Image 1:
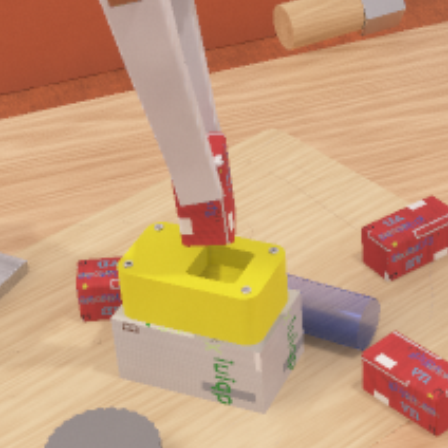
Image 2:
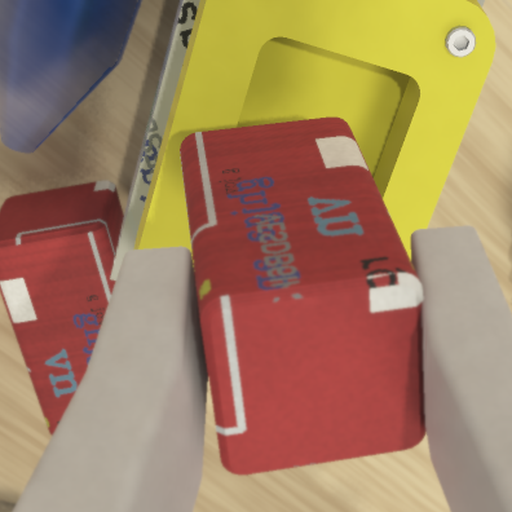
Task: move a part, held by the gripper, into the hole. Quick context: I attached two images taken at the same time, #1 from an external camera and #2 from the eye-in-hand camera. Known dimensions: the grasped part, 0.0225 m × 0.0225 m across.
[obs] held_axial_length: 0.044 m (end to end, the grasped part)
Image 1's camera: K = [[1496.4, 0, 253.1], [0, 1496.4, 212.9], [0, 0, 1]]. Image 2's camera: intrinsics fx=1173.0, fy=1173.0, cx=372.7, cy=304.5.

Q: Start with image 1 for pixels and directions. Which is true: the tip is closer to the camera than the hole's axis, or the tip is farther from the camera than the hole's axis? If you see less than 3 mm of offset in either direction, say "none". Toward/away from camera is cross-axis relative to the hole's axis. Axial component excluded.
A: Farther
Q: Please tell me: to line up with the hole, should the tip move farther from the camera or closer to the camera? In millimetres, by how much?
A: 8.1 mm closer
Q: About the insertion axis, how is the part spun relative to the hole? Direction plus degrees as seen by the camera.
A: CCW 22°
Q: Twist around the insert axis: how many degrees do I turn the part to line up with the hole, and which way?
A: 22°, clockwise
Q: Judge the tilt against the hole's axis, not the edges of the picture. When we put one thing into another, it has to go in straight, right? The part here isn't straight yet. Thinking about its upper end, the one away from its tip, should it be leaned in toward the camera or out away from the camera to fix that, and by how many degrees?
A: Out away from the camera, 5 degrees.
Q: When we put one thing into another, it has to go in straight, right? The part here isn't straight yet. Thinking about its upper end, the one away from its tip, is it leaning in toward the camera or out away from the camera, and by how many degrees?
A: In toward the camera, 5 degrees.
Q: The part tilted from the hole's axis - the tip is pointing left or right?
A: Right
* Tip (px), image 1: x=209, y=229
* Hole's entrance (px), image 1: x=220, y=263
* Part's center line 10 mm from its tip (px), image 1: x=206, y=211
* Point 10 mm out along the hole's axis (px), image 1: x=218, y=244
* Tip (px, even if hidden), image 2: x=271, y=199
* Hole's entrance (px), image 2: x=321, y=133
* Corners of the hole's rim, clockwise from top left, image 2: x=265, y=31, x=426, y=80, x=372, y=225, x=219, y=184
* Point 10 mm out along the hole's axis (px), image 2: x=325, y=159
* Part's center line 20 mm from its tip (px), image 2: x=290, y=270
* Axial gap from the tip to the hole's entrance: 12.5 mm
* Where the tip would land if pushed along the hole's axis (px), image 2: x=270, y=164
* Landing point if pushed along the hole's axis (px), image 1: x=212, y=253
